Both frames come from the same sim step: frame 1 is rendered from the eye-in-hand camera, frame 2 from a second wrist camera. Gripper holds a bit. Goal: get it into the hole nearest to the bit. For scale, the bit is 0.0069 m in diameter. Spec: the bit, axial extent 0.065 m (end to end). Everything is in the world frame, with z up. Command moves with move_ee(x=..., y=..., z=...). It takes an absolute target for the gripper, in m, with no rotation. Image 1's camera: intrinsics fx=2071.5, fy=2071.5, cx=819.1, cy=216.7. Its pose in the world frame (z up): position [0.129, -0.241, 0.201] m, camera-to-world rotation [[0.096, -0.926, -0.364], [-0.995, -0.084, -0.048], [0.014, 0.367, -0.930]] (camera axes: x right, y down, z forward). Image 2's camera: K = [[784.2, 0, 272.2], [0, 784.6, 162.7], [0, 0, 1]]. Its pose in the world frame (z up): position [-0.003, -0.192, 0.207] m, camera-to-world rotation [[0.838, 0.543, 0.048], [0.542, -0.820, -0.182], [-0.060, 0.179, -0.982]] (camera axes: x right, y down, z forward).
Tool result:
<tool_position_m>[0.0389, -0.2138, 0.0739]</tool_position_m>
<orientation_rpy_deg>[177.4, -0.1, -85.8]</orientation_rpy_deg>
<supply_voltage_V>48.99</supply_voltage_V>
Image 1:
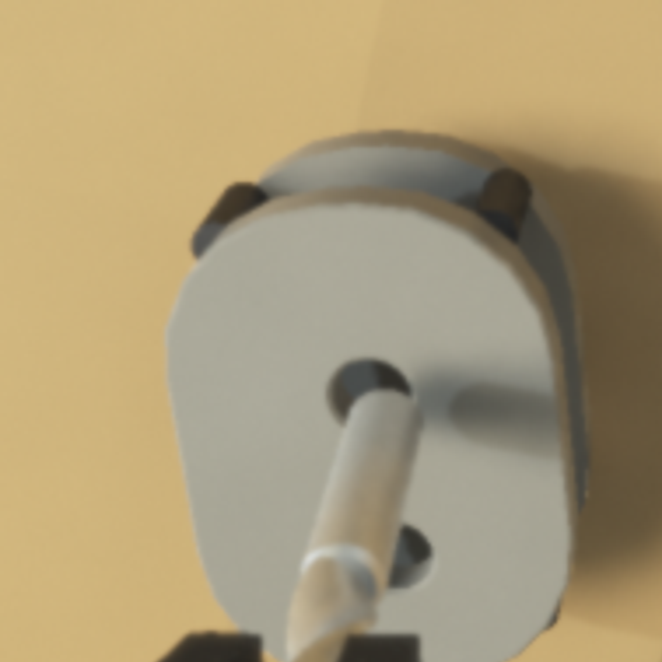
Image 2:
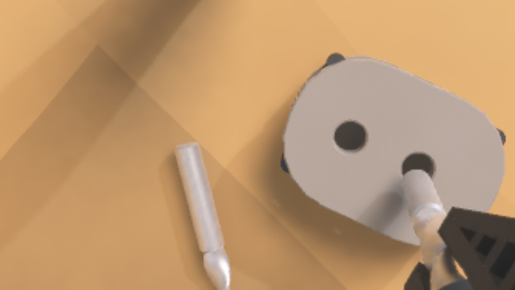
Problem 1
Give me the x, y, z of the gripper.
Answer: [0.0389, -0.2138, 0.0739]
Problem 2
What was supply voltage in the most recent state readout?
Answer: 48.99 V
